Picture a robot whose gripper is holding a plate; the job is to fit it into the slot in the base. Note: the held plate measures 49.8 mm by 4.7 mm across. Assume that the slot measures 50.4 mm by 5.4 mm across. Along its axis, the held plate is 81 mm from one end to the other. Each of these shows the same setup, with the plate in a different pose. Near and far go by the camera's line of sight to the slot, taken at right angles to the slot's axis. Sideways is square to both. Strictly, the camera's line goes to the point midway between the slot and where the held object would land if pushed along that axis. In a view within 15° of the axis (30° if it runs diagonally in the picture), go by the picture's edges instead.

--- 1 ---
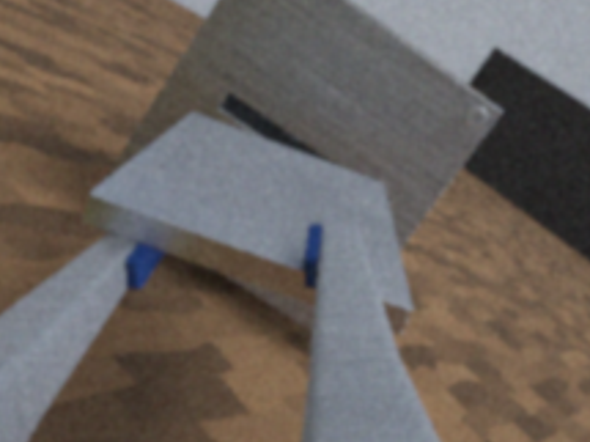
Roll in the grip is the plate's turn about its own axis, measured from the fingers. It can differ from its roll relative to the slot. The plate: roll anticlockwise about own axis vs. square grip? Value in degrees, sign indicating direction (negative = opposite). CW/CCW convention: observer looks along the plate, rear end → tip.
-22

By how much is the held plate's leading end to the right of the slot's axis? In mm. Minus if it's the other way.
-2

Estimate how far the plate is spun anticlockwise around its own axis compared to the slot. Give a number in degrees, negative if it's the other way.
14

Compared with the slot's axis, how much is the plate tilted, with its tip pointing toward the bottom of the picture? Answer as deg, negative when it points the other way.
-2

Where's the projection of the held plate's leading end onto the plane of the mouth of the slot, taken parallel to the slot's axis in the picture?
(291, 141)

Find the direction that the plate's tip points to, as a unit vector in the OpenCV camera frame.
[0.01, -0.27, 0.96]

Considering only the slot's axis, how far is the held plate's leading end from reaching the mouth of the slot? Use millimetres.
Unclear from nearly end-on: roughly 12 to 35 mm. A look from the side would help.

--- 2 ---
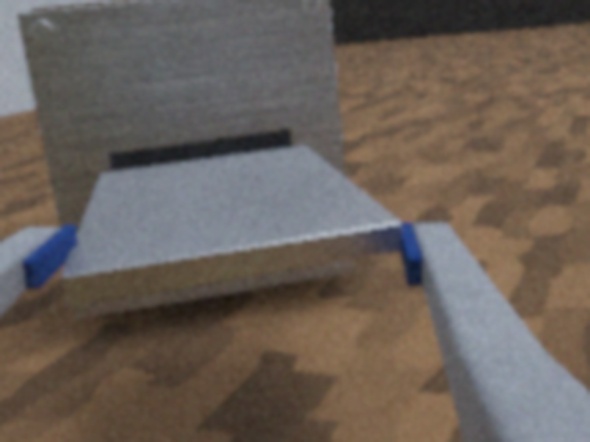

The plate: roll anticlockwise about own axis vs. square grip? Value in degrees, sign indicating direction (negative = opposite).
5

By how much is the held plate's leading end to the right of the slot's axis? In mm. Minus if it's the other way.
0

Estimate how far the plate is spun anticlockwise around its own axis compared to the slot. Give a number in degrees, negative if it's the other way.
0

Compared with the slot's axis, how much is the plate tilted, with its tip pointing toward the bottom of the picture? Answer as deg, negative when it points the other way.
0

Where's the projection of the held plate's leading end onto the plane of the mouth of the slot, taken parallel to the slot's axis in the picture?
(201, 151)

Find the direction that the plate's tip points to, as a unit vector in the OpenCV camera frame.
[-0.21, -0.23, 0.95]

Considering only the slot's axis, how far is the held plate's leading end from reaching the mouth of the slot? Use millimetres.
Unclear from nearly end-on: roughly 12 to 35 mm. A look from the side would help.

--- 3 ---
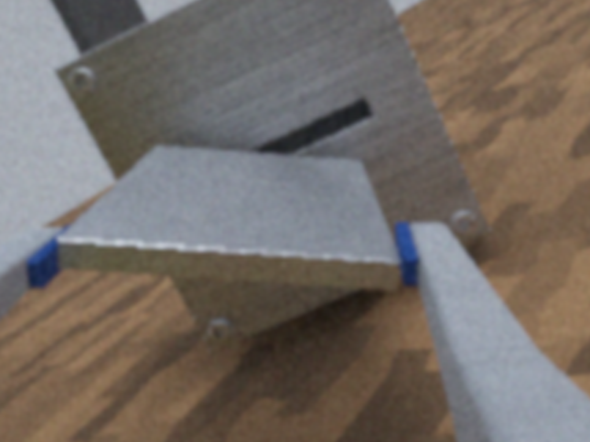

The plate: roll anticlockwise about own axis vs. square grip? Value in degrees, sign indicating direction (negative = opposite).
-5

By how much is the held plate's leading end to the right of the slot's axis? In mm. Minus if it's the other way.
-4

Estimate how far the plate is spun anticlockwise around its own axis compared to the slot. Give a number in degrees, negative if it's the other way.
-30

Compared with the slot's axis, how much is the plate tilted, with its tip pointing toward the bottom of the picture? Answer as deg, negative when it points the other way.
1

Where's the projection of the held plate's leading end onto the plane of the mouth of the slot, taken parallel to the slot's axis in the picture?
(260, 158)

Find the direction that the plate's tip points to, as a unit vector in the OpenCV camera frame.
[-0.04, -0.25, 0.97]

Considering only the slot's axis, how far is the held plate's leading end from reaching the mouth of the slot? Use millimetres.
Unclear from nearly end-on: roughly 0 to 12 mm. A look from the side would help.

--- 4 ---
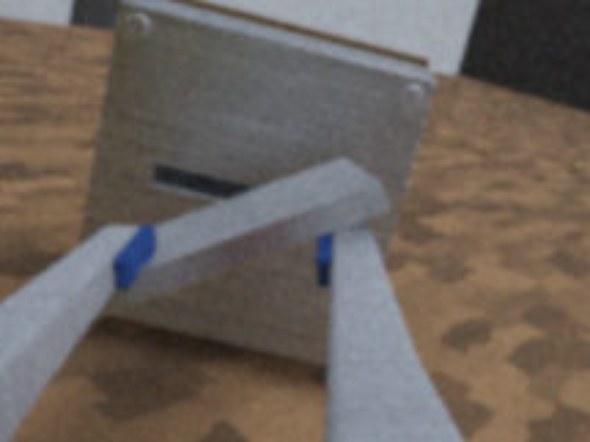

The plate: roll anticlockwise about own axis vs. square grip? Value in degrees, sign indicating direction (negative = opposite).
19

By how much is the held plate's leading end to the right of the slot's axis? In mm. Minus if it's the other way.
2

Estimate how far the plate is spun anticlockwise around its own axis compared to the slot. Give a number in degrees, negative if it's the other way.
34

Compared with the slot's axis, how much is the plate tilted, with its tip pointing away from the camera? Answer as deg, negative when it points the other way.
10

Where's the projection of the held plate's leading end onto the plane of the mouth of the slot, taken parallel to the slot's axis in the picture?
(257, 188)

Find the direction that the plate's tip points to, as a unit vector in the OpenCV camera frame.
[-0.05, -0.12, 0.99]

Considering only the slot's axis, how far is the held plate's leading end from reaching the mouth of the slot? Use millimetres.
Unclear at this size: roughly 0 to 19 mm. A closer look would settle it.

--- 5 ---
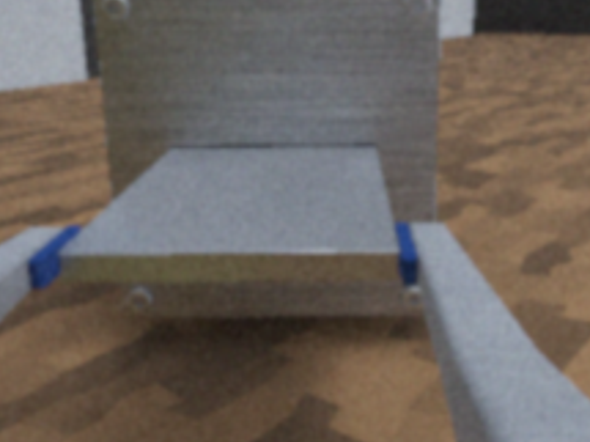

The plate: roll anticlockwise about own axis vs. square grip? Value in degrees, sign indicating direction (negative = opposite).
0

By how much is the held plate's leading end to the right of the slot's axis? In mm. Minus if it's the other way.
0

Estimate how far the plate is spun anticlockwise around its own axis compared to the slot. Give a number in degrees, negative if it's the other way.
0

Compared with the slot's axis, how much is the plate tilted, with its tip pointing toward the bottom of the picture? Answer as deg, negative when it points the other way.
0

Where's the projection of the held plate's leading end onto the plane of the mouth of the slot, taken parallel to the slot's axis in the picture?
(273, 156)

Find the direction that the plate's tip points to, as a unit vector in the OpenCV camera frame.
[0.01, -0.27, 0.96]

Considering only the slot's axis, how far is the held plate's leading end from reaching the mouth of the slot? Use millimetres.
Unclear from nearly end-on: roughly 0 to 7 mm. A look from the side would help.

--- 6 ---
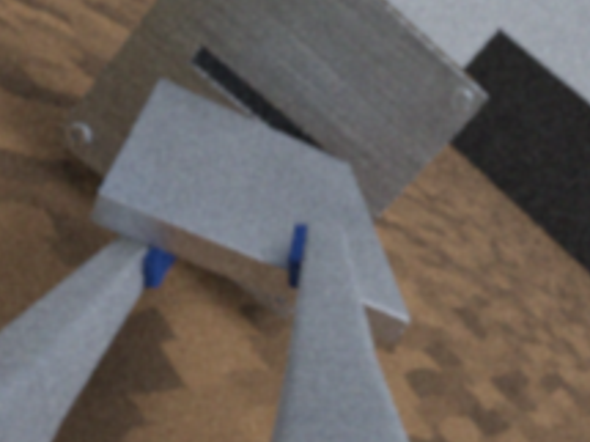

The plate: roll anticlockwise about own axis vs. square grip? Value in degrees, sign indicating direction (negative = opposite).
-28

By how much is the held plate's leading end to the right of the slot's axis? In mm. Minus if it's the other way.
-3

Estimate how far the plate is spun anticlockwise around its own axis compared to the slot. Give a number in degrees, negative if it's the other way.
14

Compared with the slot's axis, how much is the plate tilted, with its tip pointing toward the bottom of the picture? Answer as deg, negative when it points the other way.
-5

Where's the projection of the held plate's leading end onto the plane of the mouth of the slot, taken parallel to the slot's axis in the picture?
(261, 119)

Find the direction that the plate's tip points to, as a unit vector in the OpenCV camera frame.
[-0.10, -0.36, 0.93]

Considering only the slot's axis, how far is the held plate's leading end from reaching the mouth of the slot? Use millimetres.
Unclear from nearly end-on: roughly 4 to 25 mm. A look from the side would help.

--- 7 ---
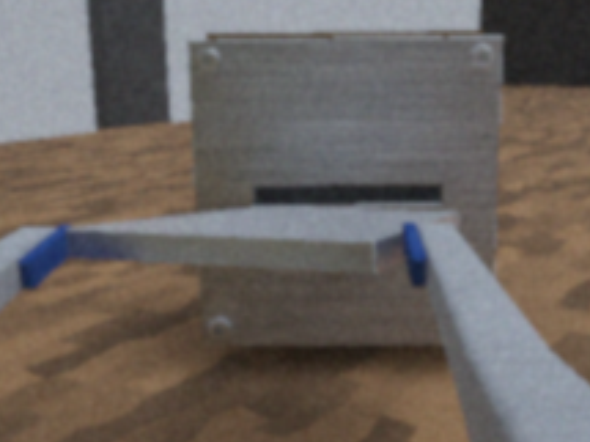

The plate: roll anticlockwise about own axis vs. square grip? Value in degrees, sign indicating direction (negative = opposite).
-1

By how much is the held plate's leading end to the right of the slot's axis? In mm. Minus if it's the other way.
2

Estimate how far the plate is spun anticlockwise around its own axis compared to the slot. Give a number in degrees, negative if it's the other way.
0

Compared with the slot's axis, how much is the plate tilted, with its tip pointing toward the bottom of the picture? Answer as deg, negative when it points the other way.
8

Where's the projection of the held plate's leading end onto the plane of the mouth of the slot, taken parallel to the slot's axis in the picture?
(355, 203)

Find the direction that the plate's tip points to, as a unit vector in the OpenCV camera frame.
[0.30, -0.05, 0.95]

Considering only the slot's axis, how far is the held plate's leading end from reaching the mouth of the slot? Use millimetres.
Unclear from nearly end-on: roughly 5 to 27 mm. A look from the side would help.

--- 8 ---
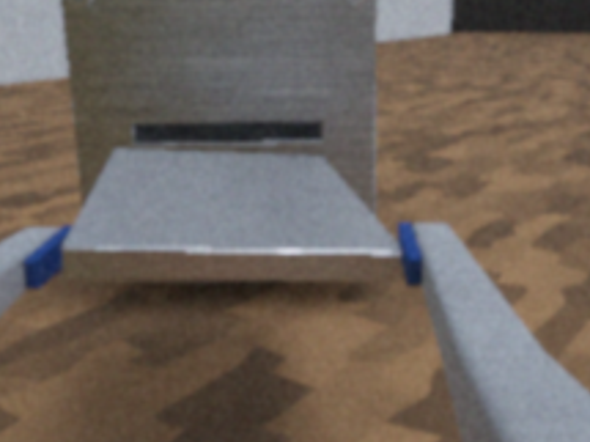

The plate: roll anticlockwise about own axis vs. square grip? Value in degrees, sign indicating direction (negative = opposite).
-5

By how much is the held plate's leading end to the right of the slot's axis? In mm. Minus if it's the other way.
1

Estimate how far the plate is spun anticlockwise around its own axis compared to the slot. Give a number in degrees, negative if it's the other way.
-5

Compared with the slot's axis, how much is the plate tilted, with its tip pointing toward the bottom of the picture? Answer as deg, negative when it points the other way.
1

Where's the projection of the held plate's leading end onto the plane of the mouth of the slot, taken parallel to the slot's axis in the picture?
(230, 145)

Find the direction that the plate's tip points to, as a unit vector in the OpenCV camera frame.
[-0.17, -0.25, 0.95]

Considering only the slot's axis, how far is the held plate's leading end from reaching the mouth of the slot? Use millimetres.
Unclear from nearly end-on: roughly 6 to 29 mm. A look from the side would help.
